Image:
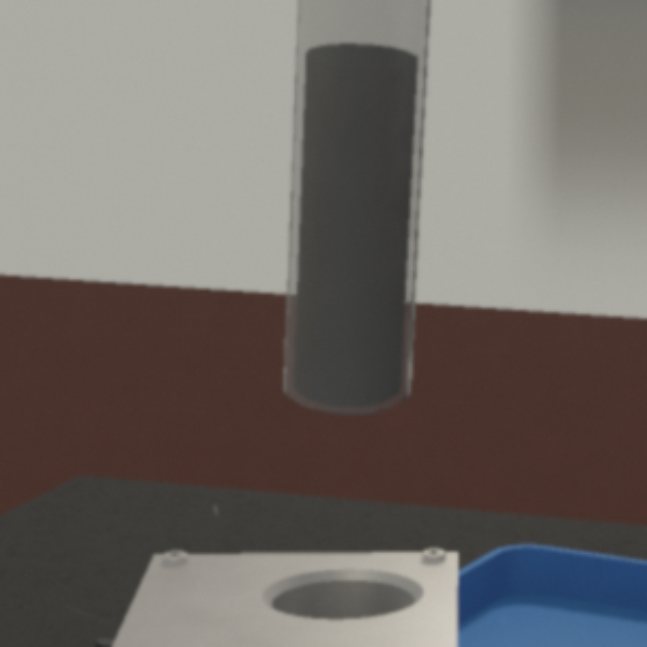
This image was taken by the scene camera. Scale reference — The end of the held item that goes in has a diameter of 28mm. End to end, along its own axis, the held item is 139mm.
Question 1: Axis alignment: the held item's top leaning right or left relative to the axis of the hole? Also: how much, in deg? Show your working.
Leading end at [347, 392]
50 mm back along its center line: [356, 177]
If it were straight, that would be at [347, 170]
The difference has a component of 9.1 px right
At about 4.64 px/mm, that's 9.1 / 4.64 = 2.0 mm
Its top leans asin(2.0 / 50) = 2° that way, so its leading end points left
So: 2° right
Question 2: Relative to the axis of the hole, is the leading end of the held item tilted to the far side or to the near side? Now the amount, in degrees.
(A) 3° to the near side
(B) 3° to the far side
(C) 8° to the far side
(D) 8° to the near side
C
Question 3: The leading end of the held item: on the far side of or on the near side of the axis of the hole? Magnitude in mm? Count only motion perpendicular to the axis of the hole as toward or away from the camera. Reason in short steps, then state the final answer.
Leading end at [347, 392], hole at [343, 593]
Gap along the axis ≈ 43.9 mm
Pushed straight in, it lands at [346, 583]
Its miss has a component of 10.1 px to the far side
Scale that way ≈ 1.4 px/mm
Offset = 10.1 / 1.4 = 7.2 mm
So: 7.2 mm to the far side
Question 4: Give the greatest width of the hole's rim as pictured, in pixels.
143
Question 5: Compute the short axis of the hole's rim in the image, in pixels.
45
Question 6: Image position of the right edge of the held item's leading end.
[403, 394]
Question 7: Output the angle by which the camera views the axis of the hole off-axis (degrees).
72
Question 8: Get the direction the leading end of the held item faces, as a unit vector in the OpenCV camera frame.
[-0.08, 0.96, 0.27]
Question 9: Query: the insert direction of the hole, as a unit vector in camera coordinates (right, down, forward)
[-0.02, 0.99, 0.14]
